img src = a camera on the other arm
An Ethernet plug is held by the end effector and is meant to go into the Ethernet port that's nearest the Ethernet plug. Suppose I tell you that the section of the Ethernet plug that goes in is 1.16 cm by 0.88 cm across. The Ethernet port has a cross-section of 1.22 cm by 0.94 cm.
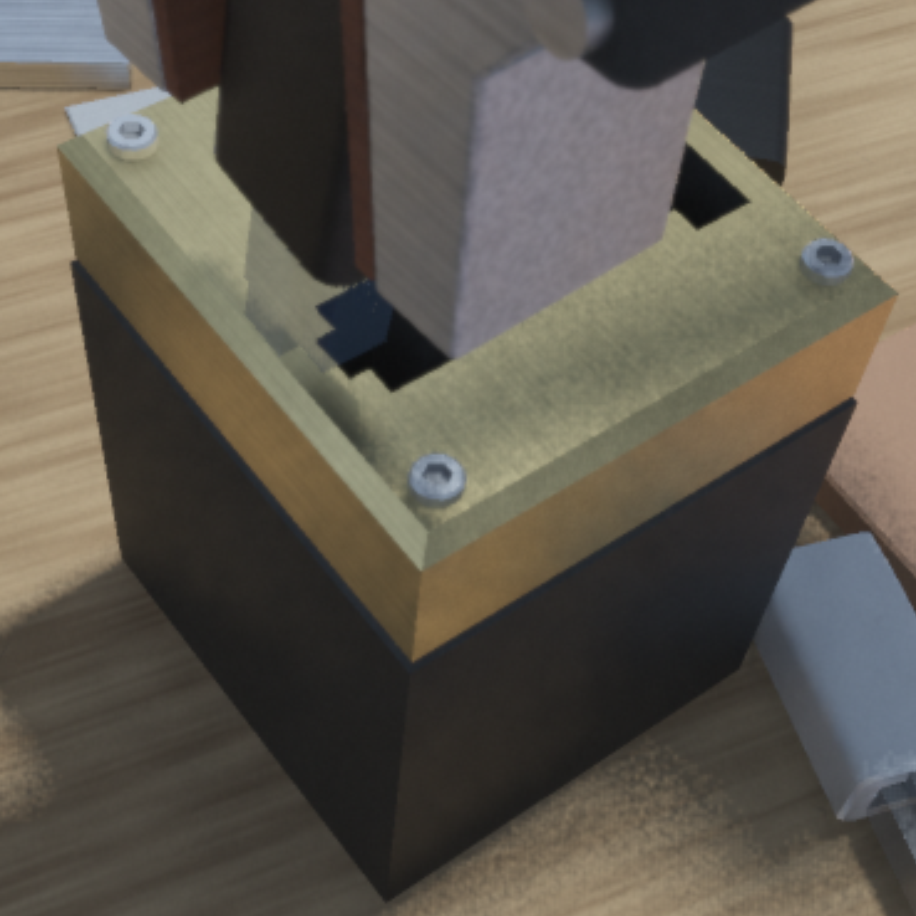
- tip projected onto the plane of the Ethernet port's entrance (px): (313, 365)
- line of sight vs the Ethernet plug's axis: 38°
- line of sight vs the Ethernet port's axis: 42°
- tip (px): (314, 310)
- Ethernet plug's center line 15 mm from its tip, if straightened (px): (314, 177)
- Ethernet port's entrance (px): (384, 332)
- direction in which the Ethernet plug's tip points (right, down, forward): [-0.18, 0.42, 0.89]
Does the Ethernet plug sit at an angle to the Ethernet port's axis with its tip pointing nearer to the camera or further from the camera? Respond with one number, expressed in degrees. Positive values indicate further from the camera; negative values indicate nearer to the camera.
5
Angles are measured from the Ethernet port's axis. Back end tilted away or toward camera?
toward
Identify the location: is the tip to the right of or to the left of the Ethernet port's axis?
left
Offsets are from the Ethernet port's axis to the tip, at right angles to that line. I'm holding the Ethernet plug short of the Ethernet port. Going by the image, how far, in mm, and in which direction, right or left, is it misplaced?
6.2 mm, left
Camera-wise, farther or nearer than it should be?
Nearer
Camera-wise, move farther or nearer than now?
Farther
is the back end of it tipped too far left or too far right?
right
